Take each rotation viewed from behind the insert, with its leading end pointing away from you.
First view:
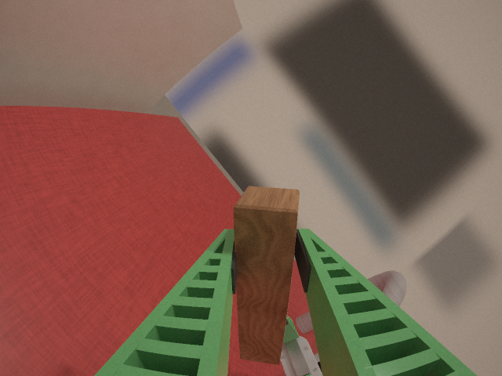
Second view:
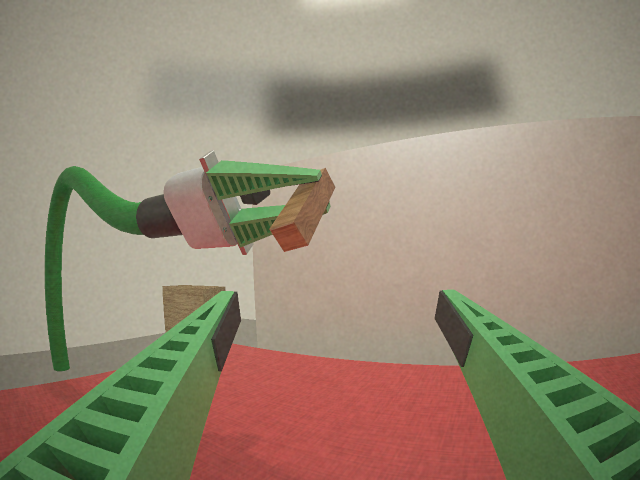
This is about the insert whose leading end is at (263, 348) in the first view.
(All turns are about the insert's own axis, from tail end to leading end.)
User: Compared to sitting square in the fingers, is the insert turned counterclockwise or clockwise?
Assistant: Clockwise
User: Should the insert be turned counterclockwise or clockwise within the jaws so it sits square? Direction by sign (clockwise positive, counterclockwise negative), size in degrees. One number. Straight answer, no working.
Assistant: -12
